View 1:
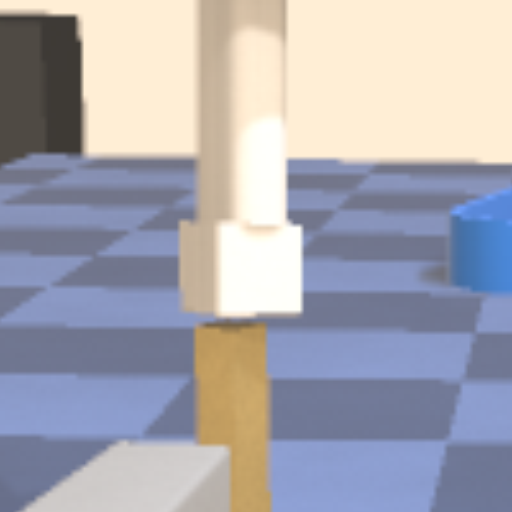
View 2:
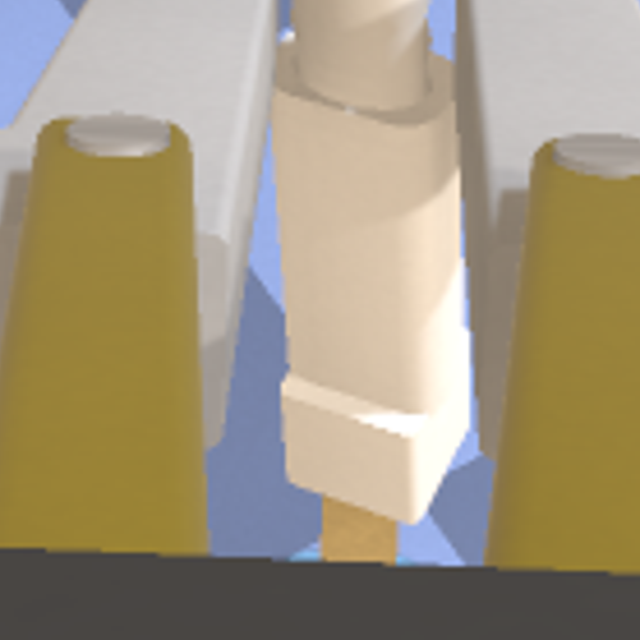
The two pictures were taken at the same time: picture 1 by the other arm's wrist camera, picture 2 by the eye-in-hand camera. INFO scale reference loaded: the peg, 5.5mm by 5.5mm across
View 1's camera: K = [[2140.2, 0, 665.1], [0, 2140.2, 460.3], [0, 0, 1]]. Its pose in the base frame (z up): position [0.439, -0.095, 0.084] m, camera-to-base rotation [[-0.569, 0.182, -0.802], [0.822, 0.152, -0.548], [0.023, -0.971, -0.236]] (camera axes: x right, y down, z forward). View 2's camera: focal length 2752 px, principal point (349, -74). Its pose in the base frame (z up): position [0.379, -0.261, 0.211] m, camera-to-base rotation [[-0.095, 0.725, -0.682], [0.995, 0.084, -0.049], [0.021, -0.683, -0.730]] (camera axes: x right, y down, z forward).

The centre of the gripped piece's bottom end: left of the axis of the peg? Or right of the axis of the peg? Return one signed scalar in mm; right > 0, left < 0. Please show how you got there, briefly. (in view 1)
Bottom at (240, 313), peg at (230, 324)
Gap along the axis ≈ 1.3 mm
Pushed straight on, it lands at (241, 325)
Its miss has a component of 10.6 px right
Scale that way ≈ 9.23 px/mm
Offset = 10.6 / 9.23 = 1.1 mm
So: 1.1

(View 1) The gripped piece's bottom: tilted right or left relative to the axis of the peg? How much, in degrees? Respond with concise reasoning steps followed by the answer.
Bottom at (240, 313)
30 mm back along its center line: (240, 37)
If it were straight, that would be at (234, 36)
The difference has a component of 6.9 px right
At about 9.46 px/mm, that's 6.9 / 9.46 = 0.7 mm
Its top leans asin(0.7 / 30) = 1° that way, so its bottom points left
So: left, 1°

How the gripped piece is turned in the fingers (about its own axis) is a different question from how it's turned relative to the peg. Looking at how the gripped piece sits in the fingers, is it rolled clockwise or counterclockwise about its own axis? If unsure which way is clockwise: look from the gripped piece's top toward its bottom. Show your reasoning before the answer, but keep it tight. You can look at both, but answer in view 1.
Across its bottom, its midline runs from (197, 314) to (282, 313)
Square in the fingers, that would run from (208, 315) to (271, 312)
So it's rolled about 22° clockwise
So: clockwise

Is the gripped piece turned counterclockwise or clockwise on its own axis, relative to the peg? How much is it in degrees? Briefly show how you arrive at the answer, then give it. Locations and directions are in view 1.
Across its bottom, its midline runs from (197, 314) to (282, 313)
Matched to the peg, that would run from (208, 315) to (271, 312)
So it's rolled about 22° clockwise
So: clockwise, 22°

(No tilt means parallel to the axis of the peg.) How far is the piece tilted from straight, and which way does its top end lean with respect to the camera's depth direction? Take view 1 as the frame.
7 degrees, top end away from the camera

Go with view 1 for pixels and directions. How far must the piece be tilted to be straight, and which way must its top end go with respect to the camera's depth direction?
7 degrees, top end toward the camera
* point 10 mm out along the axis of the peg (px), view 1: (228, 234)
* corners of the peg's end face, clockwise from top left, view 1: (194, 325), (228, 318), (266, 323), (232, 330)
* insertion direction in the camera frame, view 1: [-0.02, 0.97, 0.24]
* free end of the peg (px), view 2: (362, 467)
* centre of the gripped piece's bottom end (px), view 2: (379, 452)
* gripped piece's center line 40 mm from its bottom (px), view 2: (361, 42)
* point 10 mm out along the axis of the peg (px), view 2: (366, 388)
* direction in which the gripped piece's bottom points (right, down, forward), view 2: [0.03, 0.75, 0.66]
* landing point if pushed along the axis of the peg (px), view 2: (378, 462)
